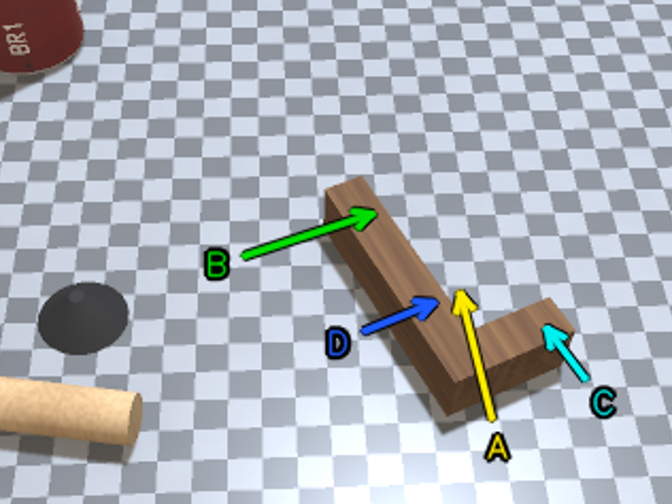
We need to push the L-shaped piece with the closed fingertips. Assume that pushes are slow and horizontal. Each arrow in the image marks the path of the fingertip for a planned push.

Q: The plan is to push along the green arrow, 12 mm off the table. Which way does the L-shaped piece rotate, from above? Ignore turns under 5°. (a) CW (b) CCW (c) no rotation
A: a
